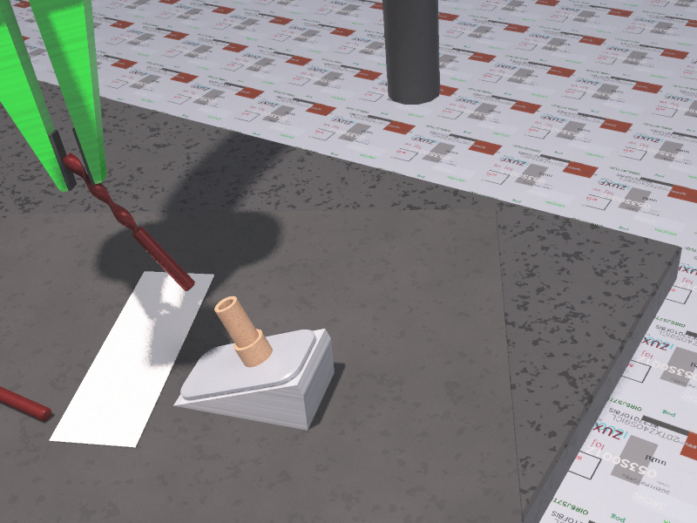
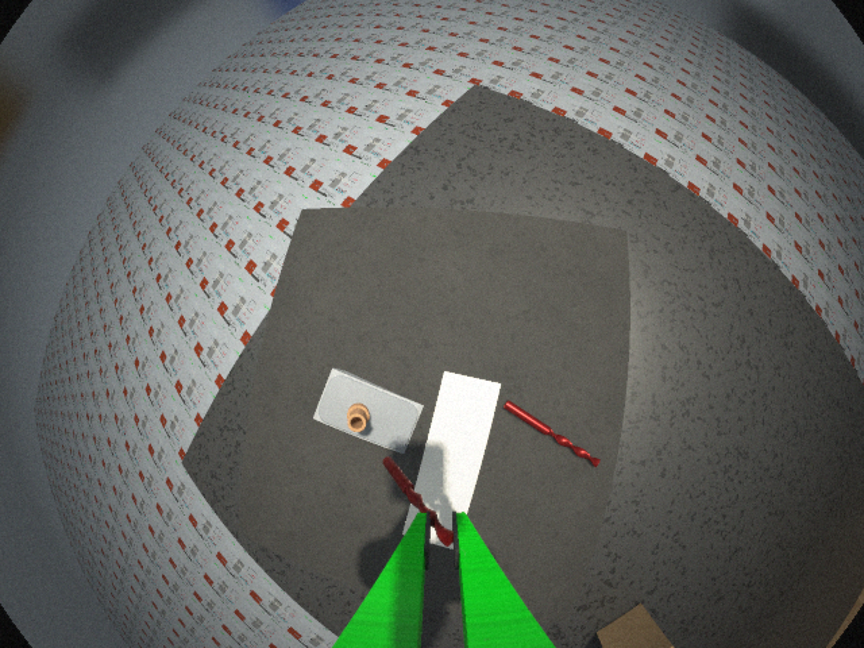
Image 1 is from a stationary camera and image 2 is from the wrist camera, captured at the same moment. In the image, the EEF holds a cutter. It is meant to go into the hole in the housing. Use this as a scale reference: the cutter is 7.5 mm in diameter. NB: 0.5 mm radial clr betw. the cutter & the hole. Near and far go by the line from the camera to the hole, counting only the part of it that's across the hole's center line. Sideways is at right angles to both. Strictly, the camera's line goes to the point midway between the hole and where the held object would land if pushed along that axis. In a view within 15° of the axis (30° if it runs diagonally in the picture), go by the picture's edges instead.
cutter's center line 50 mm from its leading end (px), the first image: (125, 219)
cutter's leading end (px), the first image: (190, 287)
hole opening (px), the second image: (356, 423)
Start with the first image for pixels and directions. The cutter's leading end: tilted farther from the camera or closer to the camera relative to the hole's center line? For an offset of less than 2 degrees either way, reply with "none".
closer
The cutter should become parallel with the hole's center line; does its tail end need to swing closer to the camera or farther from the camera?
closer
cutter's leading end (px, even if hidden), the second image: (387, 461)
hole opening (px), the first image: (225, 303)
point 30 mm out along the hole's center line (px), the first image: (196, 256)
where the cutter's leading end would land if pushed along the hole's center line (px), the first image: (195, 294)
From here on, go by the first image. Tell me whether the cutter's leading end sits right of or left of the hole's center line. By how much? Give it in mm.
left, 10.6 mm
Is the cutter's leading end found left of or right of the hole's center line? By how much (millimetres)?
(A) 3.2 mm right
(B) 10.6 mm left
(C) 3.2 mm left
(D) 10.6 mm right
B
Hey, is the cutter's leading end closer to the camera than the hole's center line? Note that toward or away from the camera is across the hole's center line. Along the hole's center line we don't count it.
no
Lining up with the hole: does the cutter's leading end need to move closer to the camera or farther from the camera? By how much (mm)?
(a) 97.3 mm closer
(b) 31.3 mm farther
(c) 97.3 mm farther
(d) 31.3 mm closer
d
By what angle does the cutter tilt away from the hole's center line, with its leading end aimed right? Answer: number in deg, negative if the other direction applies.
10.8
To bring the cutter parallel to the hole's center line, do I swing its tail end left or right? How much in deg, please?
right, 10.8 degrees
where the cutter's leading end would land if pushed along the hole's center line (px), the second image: (387, 458)
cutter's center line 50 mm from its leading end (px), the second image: (414, 496)
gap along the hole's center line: 5.1 mm
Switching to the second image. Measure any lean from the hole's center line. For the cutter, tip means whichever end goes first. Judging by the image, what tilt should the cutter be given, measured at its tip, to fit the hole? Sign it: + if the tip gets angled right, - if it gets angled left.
13.5°
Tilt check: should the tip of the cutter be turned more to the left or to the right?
right
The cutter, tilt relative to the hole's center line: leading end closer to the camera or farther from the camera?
closer
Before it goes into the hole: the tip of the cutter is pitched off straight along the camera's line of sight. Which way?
Toward the lens
